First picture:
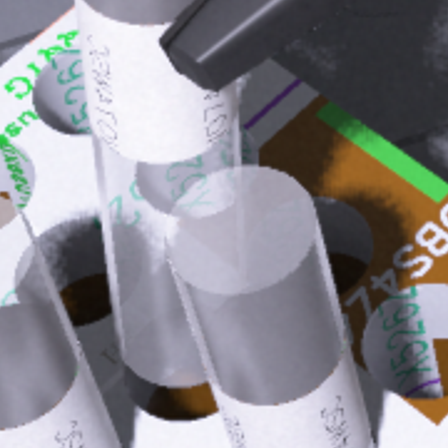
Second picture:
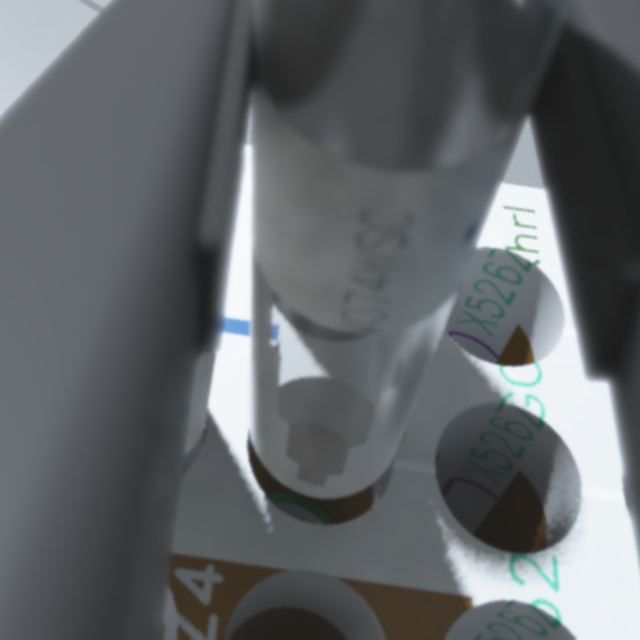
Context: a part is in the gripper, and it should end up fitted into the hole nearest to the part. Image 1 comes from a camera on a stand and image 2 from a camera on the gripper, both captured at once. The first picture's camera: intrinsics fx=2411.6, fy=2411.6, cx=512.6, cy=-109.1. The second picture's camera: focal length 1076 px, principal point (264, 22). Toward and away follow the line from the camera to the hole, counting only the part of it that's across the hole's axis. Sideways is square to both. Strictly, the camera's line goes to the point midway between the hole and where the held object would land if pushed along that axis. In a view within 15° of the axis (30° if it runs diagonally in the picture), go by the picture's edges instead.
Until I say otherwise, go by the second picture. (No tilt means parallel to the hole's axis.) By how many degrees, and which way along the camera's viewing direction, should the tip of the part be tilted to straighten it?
7° toward the camera

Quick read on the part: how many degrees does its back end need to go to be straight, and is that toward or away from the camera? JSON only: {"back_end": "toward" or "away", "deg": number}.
{"back_end": "away", "deg": 7}

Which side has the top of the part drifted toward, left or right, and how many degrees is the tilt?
Left, 3°

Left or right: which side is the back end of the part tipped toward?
Left

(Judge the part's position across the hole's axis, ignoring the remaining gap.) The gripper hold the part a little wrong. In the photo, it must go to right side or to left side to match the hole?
Right side
